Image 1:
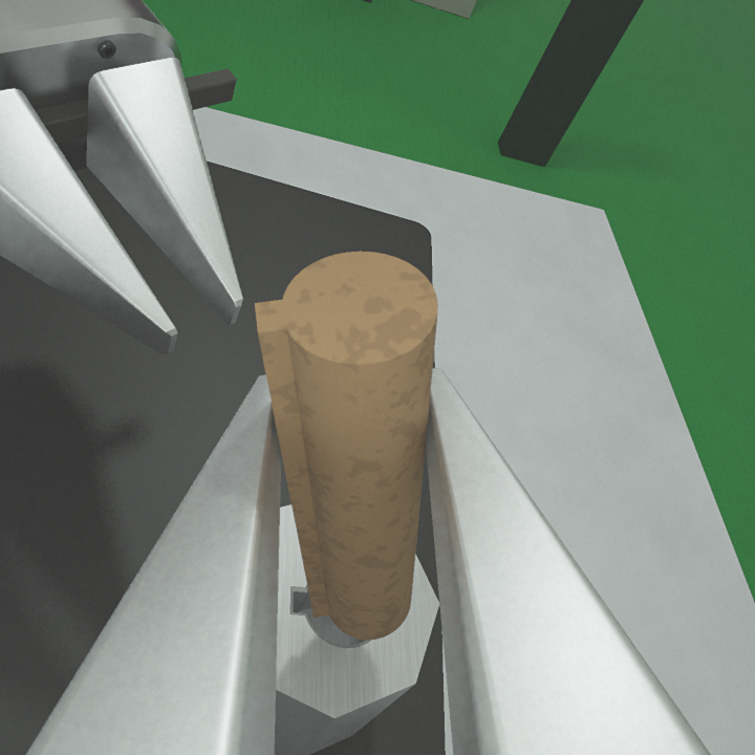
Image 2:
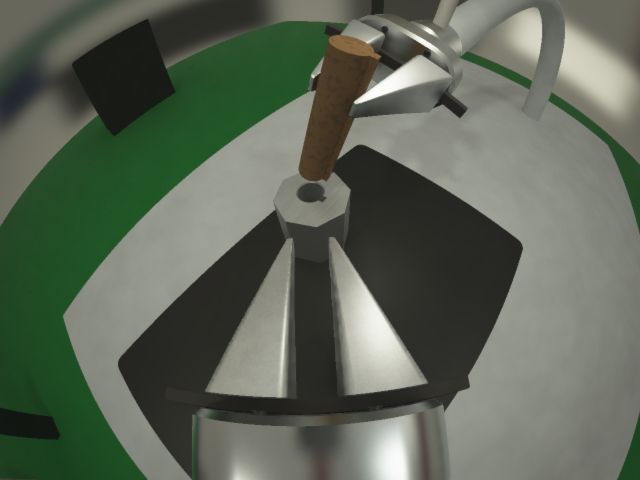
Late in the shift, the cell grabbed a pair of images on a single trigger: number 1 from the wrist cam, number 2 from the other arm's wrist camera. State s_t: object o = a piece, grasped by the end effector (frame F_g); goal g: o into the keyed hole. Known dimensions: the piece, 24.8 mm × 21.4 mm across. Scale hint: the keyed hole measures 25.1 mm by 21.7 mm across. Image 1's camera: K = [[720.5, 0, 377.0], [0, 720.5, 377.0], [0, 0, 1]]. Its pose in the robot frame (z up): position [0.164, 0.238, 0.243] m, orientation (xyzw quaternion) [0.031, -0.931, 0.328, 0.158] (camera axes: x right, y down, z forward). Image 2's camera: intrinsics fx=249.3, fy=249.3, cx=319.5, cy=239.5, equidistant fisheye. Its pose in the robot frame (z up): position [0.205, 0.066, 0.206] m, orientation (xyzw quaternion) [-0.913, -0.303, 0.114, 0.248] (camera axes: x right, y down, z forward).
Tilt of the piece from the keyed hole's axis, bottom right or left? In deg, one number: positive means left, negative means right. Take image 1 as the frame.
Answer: -18

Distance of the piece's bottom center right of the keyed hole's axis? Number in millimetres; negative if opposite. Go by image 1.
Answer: 0.5

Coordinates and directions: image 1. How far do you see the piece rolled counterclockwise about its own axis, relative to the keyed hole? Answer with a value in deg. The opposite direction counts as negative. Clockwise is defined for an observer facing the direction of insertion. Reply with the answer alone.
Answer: 8

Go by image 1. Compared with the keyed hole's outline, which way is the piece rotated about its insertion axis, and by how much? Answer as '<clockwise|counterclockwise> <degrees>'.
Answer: counterclockwise 8

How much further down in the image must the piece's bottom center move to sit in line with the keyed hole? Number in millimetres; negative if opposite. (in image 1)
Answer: -5.5

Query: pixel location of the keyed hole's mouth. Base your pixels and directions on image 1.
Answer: (345, 604)

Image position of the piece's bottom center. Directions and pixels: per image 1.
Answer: (368, 596)

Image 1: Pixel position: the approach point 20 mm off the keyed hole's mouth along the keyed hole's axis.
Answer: (367, 575)

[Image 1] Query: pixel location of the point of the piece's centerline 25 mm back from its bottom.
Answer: (367, 553)

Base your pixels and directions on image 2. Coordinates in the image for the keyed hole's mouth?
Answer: (310, 191)

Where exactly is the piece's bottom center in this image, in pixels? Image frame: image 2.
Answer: (312, 169)

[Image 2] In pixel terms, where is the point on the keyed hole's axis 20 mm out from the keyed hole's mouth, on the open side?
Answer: (308, 173)

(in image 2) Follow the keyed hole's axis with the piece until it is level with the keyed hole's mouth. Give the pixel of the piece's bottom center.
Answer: (314, 187)

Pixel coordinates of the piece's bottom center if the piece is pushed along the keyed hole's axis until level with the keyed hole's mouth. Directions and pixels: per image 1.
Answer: (346, 624)
